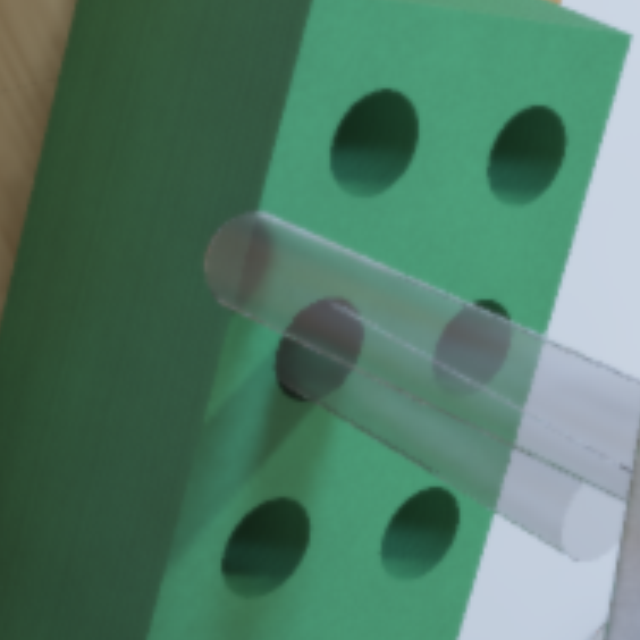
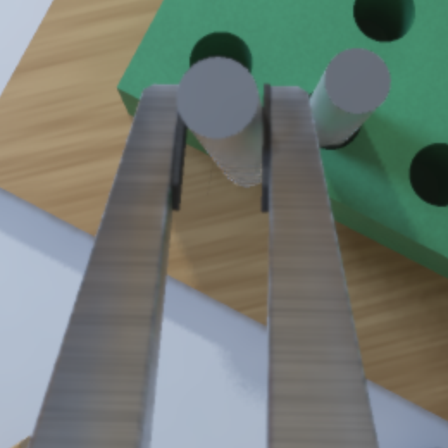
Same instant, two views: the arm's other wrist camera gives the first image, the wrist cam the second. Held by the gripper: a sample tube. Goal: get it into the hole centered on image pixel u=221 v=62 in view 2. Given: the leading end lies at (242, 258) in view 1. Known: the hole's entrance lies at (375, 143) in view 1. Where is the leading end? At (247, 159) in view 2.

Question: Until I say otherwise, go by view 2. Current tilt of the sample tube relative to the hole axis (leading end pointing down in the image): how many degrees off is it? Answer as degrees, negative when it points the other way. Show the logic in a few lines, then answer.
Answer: Leading end at (247, 159)
50 mm back along its center line: (230, 124)
If it were straight, that would be at (258, 123)
The difference has a component of 0.8 px down in the image
At about 7.08 px/mm, that's 0.8 / 7.08 = 0.1 mm
Its tail end leans asin(0.1 / 50) = 0° that way
=> 0
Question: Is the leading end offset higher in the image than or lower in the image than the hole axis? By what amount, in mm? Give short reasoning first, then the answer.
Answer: Leading end at (247, 159), hole at (221, 62)
Gap along the axis ≈ 0.5 mm
Pushed straight in, it lands at (247, 159)
Its miss has a component of 97.4 px down in the image
Scale that way ≈ 5.45 px/mm
Offset = 97.4 / 5.45 = 17.9 mm
=> 17.9 mm lower
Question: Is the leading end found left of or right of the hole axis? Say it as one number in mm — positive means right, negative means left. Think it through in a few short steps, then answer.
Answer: Leading end at (247, 159), hole at (221, 62)
Gap along the axis ≈ 0.5 mm
Pushed straight in, it lands at (247, 159)
Its miss has a component of 26.4 px right
Scale that way ≈ 5.5 px/mm
Offset = 26.4 / 5.5 = 4.8 mm
=> 4.8
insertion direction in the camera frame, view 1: [-0.73, -0.36, 0.59]
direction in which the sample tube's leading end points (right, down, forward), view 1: [-0.72, -0.29, 0.63]
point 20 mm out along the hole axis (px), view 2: (222, 40)
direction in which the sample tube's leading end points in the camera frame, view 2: [0.06, 0.16, 0.99]
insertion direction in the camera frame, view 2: [-0.02, 0.16, 0.99]
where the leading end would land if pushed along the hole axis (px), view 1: (239, 256)
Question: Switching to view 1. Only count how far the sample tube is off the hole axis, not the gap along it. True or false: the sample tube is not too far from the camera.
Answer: True
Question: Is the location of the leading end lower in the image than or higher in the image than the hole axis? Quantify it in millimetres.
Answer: 16.1 mm lower
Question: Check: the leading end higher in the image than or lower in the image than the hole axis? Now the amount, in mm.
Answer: 16.1 mm lower
